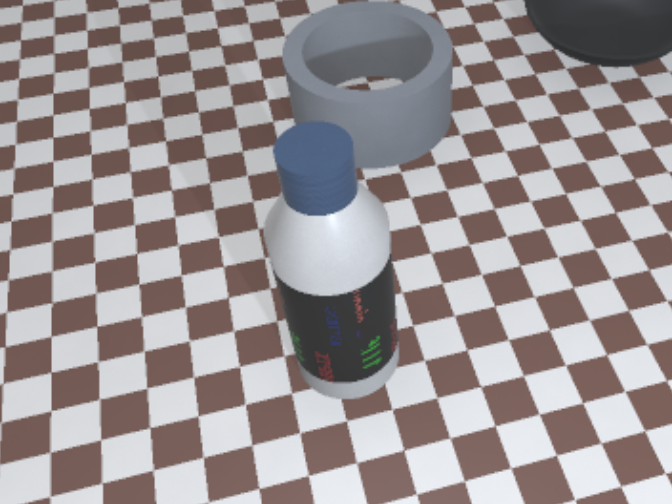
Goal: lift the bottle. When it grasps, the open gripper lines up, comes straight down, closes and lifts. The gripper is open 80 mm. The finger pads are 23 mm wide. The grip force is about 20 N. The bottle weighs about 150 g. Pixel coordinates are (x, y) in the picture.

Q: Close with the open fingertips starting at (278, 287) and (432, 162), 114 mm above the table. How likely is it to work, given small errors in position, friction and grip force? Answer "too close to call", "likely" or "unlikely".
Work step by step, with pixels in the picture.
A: Way in: clear.
The fingers overlap it by 21 mm from their tips.
They meet a corner or a slope.
That's too steep for friction to hold.
Answer: unlikely
